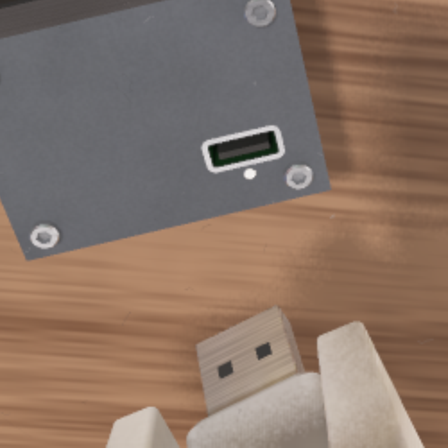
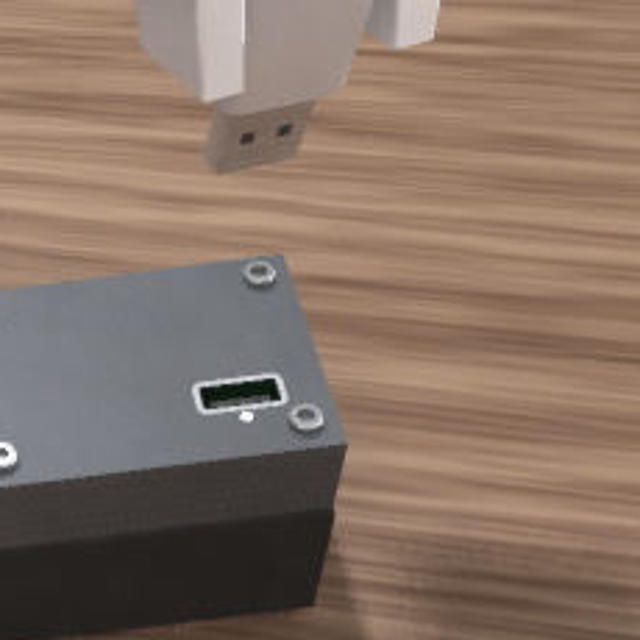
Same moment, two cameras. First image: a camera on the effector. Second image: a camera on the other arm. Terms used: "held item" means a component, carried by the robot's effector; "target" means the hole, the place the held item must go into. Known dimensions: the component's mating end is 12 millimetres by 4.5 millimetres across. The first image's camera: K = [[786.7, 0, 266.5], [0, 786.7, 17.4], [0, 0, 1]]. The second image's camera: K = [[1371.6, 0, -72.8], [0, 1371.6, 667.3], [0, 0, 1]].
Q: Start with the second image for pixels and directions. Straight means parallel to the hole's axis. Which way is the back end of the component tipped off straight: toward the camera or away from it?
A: The back end is tipped toward the camera.

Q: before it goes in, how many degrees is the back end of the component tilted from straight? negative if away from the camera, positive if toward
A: +5°

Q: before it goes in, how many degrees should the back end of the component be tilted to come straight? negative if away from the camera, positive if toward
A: -5°

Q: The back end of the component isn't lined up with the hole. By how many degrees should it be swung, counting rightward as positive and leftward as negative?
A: -8°

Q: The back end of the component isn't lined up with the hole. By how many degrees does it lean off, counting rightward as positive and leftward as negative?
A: +8°

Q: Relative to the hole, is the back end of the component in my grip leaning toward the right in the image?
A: Yes

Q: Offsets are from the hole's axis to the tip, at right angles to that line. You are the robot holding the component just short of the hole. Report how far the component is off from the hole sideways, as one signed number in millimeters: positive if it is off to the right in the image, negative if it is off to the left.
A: -3 mm

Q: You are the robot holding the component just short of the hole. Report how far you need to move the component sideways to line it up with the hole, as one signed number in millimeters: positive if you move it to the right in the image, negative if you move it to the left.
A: +3 mm

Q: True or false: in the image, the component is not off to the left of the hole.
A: False

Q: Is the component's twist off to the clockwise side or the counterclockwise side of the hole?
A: counterclockwise

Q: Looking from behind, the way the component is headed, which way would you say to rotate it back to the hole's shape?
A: Clockwise.

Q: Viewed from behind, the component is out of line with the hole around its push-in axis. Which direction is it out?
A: Counterclockwise
